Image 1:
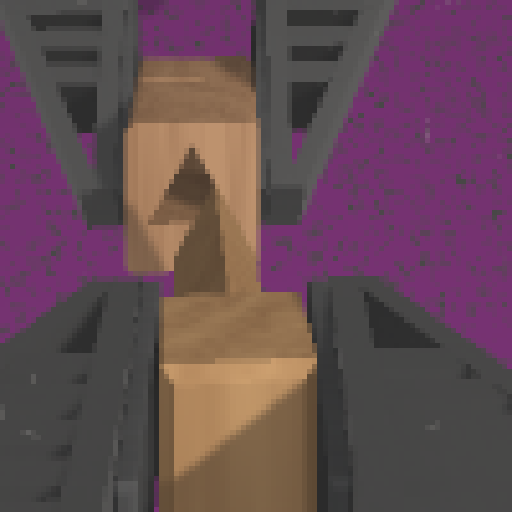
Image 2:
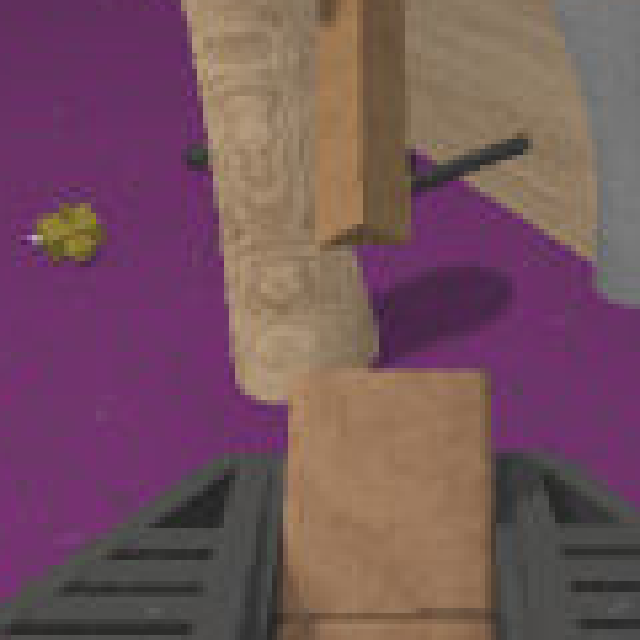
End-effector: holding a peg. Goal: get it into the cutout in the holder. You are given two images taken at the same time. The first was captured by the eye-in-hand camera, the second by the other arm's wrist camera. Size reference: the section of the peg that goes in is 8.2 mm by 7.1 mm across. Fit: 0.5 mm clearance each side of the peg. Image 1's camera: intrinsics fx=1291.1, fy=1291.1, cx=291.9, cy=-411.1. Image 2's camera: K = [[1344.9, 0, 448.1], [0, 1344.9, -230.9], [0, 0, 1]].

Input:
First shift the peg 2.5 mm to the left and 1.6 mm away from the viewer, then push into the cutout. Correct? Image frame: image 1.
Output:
No. Swing the peg's rear end 2 deg to the left and 5 deg away from the viewer, pivoting on its tip. Then make that move, and slide it straight in.
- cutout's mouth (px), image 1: [192, 197]
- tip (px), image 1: [214, 230]
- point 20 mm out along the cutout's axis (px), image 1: [188, 284]
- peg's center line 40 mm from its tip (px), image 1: [236, 426]
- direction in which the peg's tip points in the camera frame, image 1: [-0.10, 0.14, 0.99]
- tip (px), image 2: [362, 238]
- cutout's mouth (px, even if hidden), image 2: [390, 399]
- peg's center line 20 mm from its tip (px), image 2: [360, 14]
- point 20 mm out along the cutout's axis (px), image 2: [394, 155]
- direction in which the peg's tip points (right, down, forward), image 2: [0.05, 0.83, -0.56]
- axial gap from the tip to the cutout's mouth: 12.1 mm
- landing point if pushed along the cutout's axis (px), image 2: [358, 394]
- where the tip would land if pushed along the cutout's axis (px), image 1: [214, 182]
